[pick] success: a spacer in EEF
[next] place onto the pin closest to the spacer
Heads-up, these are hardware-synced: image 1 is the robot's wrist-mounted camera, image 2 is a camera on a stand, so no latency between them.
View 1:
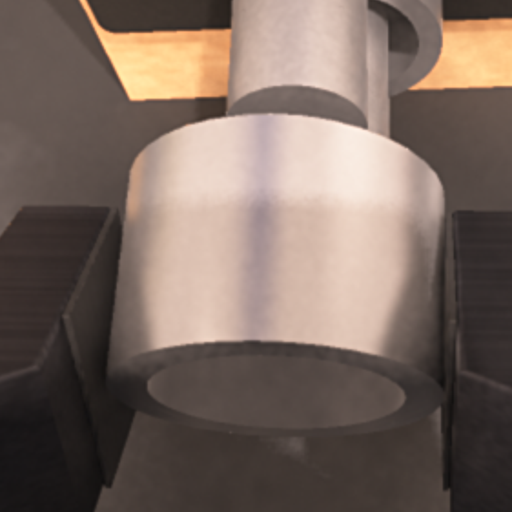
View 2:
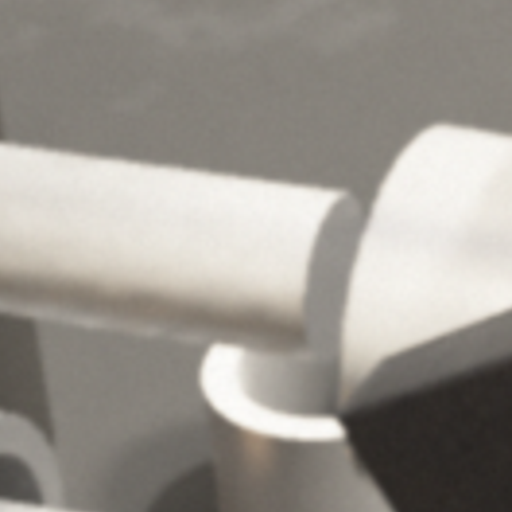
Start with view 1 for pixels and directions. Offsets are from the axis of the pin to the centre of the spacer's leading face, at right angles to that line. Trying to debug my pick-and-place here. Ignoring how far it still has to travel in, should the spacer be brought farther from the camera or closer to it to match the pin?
Closer
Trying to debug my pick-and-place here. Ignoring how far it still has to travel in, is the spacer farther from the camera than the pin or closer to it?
Farther
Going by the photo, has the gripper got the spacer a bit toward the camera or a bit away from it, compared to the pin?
A bit away from the camera, 1.6 mm.
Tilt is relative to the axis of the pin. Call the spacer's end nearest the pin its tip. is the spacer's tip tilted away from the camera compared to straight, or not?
no
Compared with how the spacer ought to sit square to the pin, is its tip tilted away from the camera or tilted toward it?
Toward it
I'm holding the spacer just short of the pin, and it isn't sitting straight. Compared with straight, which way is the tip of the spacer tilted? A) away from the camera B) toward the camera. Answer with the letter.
B
